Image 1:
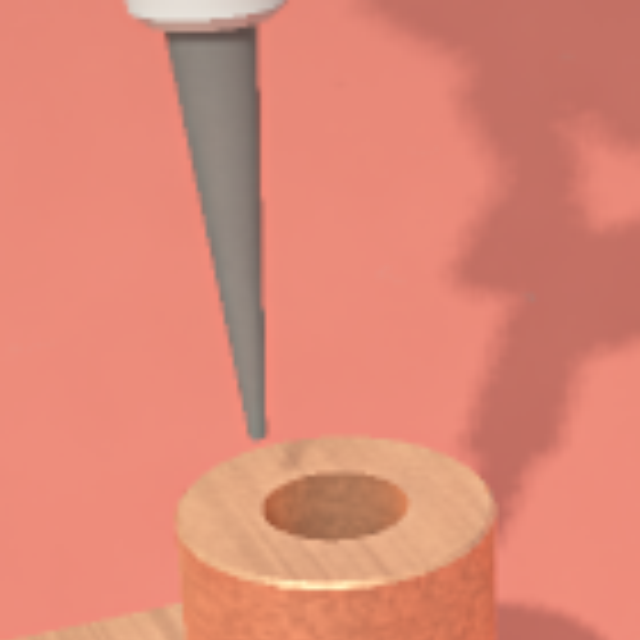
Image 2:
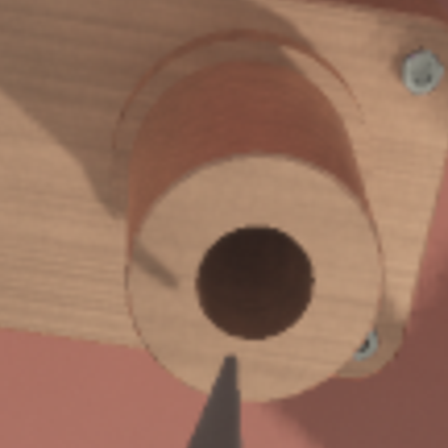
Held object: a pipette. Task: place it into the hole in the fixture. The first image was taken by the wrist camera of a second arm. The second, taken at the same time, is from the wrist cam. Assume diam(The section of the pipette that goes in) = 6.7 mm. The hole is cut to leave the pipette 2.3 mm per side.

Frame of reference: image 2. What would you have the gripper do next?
Tilt the pipette's tail end 6° right, pivoting on its leading end. Shift the pipette 3.0 mm right and 4.8 mm closer to the camera. Then guide it straight in.
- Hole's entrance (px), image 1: x=335, y=505
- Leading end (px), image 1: x=257, y=437
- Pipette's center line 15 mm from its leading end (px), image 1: x=235, y=245
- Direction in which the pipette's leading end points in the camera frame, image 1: [0.05, 0.89, 0.45]
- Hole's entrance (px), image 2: x=254, y=284
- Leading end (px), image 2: x=231, y=360
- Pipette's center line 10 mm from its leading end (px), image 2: x=223, y=404
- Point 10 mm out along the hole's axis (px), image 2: x=259, y=324
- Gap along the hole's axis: 6.3 mm
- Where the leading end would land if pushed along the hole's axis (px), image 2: x=228, y=334
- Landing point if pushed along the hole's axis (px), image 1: x=262, y=510
